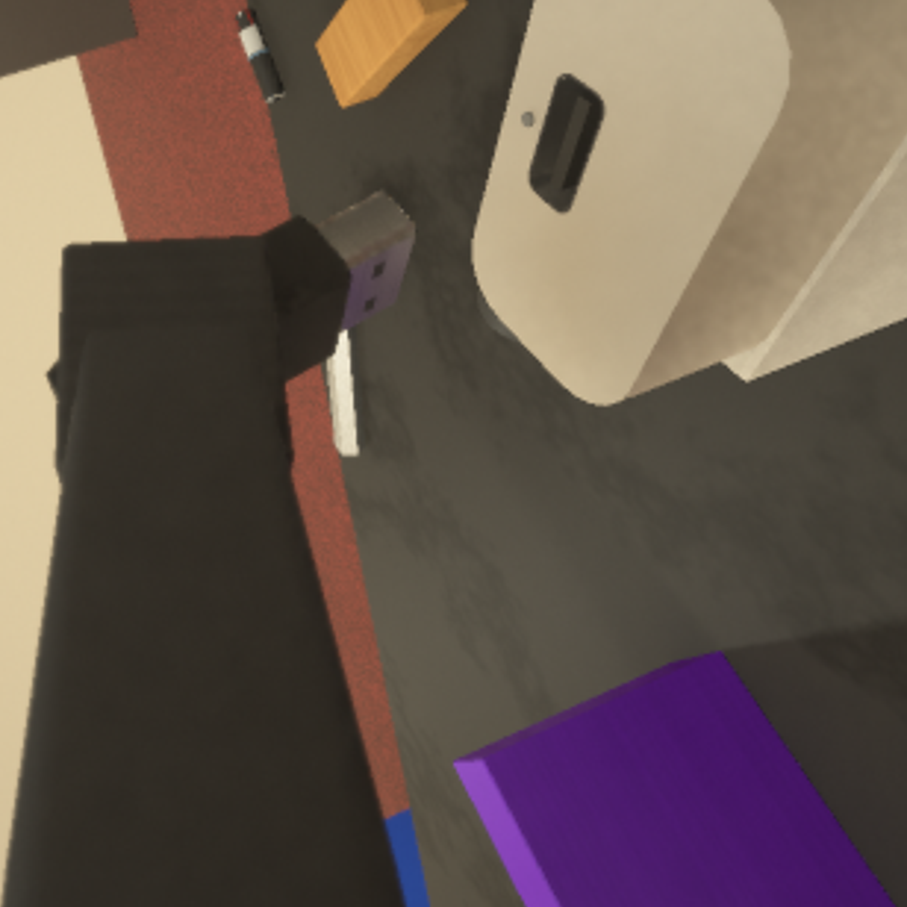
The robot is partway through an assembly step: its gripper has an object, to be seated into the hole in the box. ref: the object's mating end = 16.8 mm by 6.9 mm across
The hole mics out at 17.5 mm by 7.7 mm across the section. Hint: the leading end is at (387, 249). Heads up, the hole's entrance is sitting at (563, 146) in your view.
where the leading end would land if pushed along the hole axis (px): (586, 179)
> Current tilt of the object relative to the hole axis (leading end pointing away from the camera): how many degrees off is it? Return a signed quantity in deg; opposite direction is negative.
1
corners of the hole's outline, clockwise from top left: (561, 70), (606, 102), (565, 217), (527, 183)
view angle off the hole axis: 53 degrees
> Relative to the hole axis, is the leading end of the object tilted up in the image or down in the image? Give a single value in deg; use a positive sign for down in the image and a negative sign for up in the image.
-9
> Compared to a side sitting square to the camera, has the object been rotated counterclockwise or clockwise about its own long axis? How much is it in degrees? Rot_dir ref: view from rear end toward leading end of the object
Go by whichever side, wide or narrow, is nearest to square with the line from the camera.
counterclockwise, 26 degrees
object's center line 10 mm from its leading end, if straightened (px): (311, 276)
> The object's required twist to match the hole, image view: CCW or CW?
CCW
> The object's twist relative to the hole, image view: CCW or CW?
CW
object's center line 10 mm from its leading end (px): (317, 288)
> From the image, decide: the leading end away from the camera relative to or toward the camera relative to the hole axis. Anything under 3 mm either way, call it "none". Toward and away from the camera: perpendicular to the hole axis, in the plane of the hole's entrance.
none
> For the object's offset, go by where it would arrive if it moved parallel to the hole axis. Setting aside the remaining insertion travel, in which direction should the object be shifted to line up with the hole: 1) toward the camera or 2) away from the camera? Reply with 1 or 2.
2
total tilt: 9 degrees
